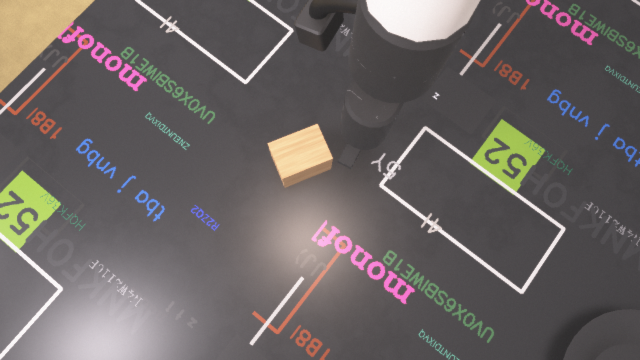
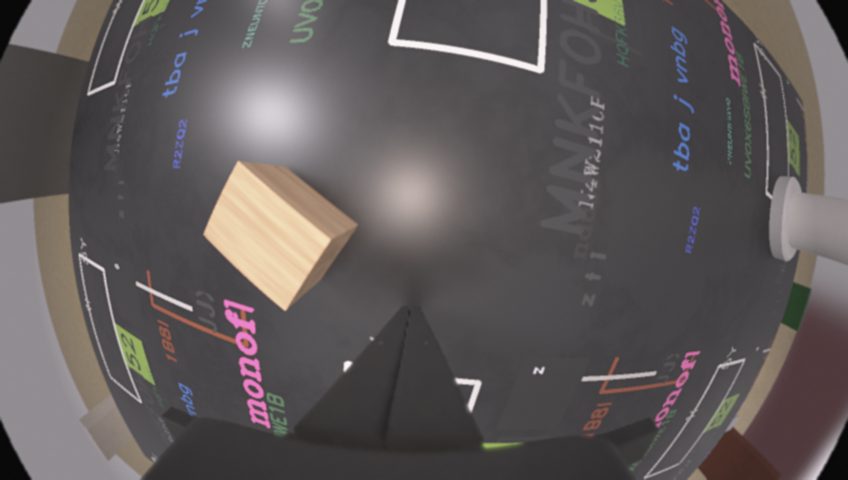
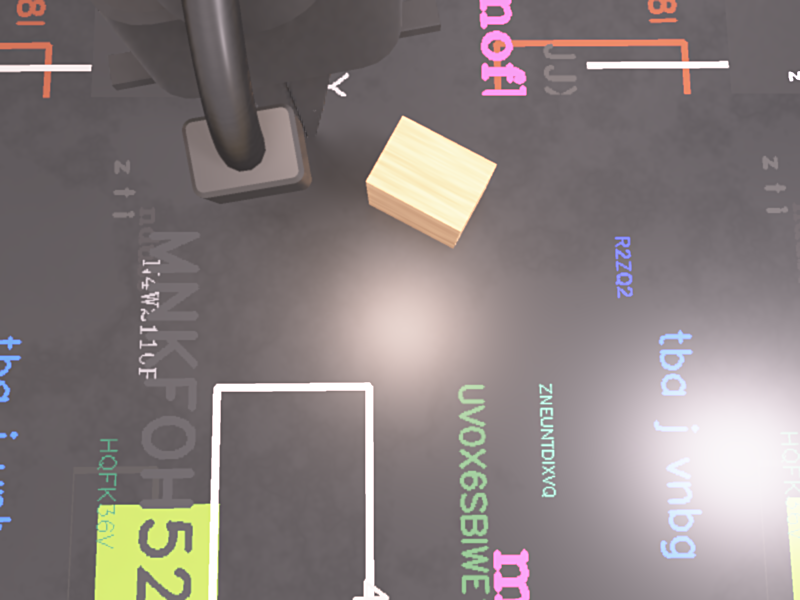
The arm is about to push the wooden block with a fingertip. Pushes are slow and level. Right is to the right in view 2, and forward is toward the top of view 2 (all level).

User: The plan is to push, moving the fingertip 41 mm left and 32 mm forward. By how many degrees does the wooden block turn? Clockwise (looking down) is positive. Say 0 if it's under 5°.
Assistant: 0
